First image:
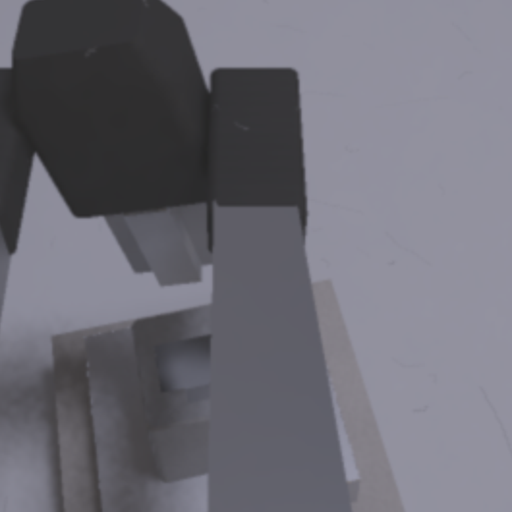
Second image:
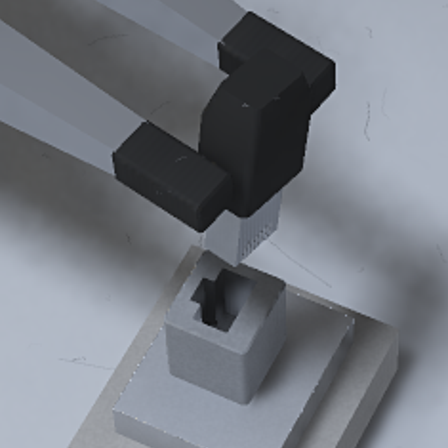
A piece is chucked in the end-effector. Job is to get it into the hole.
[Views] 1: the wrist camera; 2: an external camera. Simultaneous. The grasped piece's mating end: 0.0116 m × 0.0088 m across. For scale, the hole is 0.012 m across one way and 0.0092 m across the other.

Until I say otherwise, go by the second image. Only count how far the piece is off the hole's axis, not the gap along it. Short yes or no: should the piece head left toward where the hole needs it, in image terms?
Yes
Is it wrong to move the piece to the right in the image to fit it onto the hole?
Yes
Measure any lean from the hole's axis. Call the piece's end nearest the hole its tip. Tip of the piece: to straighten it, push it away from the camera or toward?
Away
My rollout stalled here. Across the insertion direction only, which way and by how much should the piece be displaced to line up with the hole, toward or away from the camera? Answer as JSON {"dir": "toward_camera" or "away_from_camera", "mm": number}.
{"dir": "away_from_camera", "mm": 2.0}
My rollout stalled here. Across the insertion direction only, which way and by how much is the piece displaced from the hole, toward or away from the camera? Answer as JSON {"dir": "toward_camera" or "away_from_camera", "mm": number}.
{"dir": "toward_camera", "mm": 2.0}
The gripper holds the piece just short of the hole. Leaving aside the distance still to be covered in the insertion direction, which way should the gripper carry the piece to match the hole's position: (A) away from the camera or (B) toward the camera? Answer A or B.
A
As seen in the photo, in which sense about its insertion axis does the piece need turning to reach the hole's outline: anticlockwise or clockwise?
anticlockwise
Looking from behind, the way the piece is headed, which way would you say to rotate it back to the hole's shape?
Counterclockwise.
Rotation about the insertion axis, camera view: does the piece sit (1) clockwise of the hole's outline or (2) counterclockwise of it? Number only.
1
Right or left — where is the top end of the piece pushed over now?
It is pushed over to the right.
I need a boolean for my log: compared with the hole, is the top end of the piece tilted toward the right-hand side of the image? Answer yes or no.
yes
